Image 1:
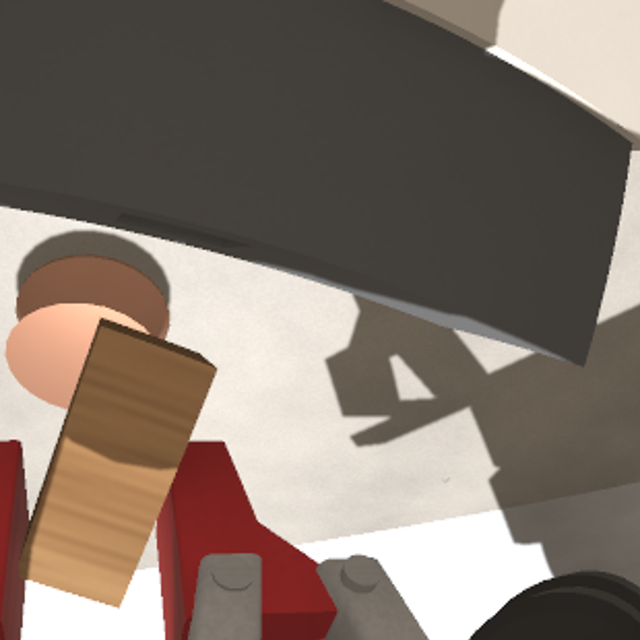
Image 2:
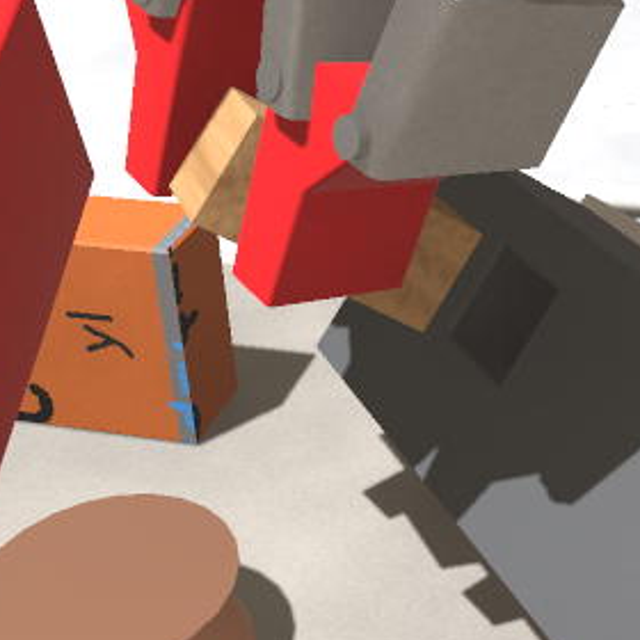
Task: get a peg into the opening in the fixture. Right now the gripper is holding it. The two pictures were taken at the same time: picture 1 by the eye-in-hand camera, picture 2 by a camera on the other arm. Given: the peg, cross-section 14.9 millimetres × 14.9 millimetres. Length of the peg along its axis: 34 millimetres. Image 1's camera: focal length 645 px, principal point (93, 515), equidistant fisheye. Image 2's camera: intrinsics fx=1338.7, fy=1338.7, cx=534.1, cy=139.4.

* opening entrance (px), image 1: (177, 231)
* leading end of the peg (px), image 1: (155, 340)
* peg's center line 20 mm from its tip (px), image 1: (103, 478)
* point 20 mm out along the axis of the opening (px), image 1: (143, 375)
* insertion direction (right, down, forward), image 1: [0.21, -0.90, -0.37]
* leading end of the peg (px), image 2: (432, 263)
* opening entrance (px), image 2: (500, 313)
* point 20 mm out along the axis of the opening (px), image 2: (393, 264)
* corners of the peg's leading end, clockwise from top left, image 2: (441, 199), (482, 234), (423, 332), (385, 290)
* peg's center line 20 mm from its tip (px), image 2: (309, 200)
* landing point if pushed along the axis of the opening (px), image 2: (509, 299)
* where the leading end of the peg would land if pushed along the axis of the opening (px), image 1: (180, 230)
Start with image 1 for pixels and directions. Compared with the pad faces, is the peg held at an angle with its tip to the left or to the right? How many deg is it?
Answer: 19 deg right
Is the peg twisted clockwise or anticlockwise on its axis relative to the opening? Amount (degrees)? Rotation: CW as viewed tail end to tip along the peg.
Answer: 1 deg anticlockwise
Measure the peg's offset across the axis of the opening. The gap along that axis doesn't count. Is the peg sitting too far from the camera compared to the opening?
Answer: No
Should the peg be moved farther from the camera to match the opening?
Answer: Yes
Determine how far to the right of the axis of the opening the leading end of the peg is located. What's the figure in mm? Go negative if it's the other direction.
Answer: 0
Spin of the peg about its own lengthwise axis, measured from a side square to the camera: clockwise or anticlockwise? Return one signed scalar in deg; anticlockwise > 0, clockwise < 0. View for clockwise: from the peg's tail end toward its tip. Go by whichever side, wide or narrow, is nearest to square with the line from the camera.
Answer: -7
